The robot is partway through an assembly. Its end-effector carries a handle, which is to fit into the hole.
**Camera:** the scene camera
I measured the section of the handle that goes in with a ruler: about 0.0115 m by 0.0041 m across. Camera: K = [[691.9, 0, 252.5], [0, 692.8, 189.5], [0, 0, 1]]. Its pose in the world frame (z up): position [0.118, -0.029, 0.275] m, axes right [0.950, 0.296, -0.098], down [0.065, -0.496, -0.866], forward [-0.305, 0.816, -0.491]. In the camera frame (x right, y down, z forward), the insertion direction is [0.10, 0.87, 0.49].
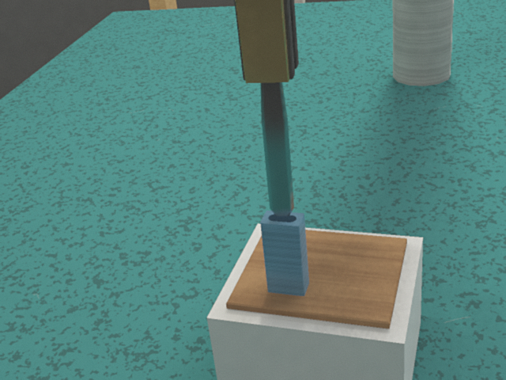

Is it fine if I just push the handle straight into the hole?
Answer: No. Roll the handle 9 degrees clockwise, as seen from its top. Then guide it straight in.
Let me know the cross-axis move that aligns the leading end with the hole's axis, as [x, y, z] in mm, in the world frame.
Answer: [-0.2, -0.2, 0.0]
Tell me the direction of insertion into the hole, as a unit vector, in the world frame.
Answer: [0.00, 0.00, -1.00]
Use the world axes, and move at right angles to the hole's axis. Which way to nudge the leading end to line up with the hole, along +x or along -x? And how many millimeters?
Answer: 0.2 mm -x
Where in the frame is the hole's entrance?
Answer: [282, 218]
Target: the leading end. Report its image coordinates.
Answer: [282, 214]
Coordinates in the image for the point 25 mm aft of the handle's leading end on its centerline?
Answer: [278, 167]
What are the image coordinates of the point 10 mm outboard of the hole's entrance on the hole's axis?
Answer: [280, 199]
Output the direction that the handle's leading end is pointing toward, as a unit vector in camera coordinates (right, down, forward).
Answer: [0.09, 0.87, 0.49]
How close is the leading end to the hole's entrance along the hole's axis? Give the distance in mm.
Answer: 1.7 mm
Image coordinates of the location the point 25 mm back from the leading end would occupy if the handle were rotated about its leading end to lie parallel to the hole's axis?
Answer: [278, 167]
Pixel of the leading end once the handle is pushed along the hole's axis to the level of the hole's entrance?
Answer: [282, 217]
